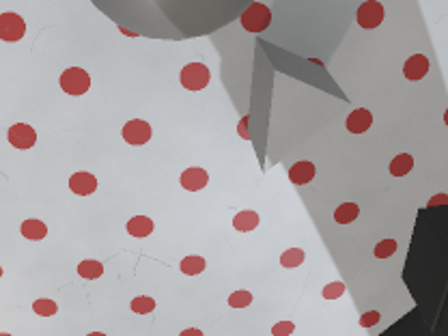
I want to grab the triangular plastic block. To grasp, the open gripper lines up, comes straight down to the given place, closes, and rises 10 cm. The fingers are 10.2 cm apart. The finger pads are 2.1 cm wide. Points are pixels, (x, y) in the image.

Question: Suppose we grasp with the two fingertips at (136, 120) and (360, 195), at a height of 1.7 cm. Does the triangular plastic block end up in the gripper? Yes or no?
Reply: Yes
